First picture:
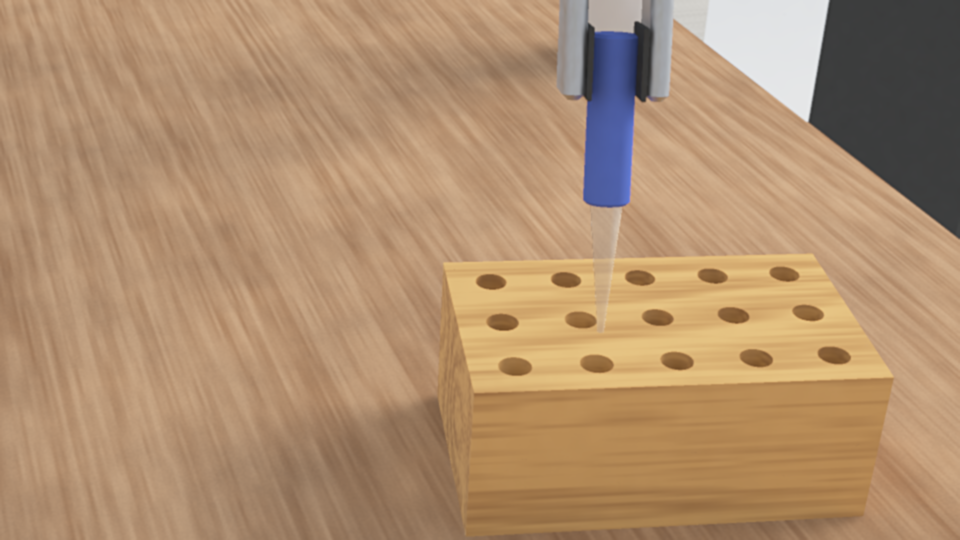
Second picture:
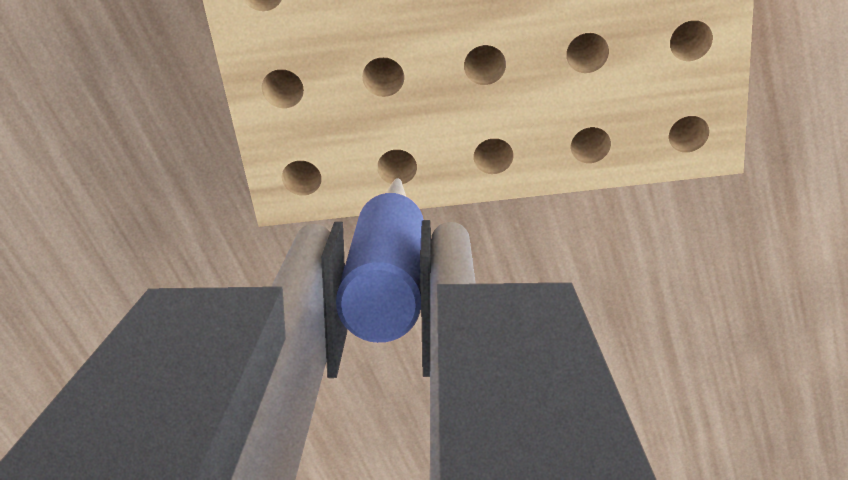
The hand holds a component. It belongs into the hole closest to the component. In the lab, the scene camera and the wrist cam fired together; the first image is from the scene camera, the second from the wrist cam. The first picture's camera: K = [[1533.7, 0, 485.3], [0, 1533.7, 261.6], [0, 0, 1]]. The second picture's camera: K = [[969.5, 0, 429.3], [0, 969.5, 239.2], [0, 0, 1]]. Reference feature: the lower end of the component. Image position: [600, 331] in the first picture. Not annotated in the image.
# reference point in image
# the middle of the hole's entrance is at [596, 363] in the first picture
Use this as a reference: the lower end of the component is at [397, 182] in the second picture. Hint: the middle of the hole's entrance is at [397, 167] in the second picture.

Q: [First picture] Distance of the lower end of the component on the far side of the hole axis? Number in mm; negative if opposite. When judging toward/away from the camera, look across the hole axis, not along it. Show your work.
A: The first picture: tip at [600, 331], hole at [596, 363]
The second picture: tip at [397, 182], hole at [397, 167]
Let g be the gap along the axis, d the offset away from the first picture's camera, and s the offset to the right in the first picture
s ≈ 0.1 mm
In the first picture it looks 9.9 mm out along the axis: 0.84 g + 0.54 d = 9.9
In the second picture it looks 3.8 mm out along the axis: 0.46 g - 0.88 d + 0.09 s = 3.8
Solving: g = 10.9 mm, d = 1.4 mm
So: 1.4

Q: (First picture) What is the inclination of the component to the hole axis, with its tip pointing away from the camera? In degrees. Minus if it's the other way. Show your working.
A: If it were straight, the component would be seen about 58° from end-on
It's seen about 73° from end-on
Its rear end leans 73 - 58 = 15° away from the camera, so its tip points towards the camera
So: -15

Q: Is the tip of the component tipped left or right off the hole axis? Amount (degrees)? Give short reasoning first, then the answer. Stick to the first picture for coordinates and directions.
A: Tip at [600, 331]
50 mm back along its center line: [607, 172]
If it were straight, that would be at [615, 187]
The difference has a component of 9.6 px left
At about 3.38 px/mm, that's 9.6 / 3.38 = 2.8 mm
Its rear end leans asin(2.8 / 50) = 3° that way, so its tip points right
So: right, 3°
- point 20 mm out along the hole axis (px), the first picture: [602, 308]
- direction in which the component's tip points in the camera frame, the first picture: [-0.03, 0.97, 0.24]
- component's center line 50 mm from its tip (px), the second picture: [389, 235]
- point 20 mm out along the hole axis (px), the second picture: [396, 204]
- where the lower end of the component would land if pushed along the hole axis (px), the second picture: [398, 162]
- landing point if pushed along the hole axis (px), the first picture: [597, 361]
